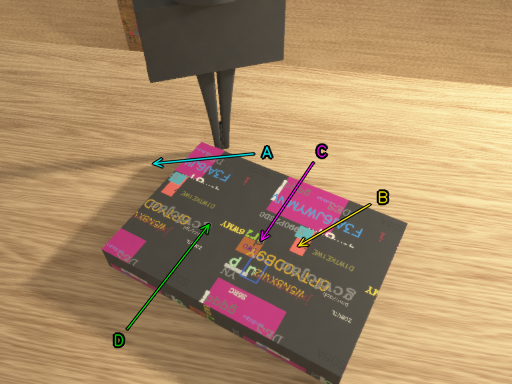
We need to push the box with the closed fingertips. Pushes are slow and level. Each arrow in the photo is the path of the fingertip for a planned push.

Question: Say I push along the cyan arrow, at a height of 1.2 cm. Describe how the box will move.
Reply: It slides, and turns counterclockwise by about 10° (seen from above).

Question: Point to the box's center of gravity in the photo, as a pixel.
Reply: [257, 244]
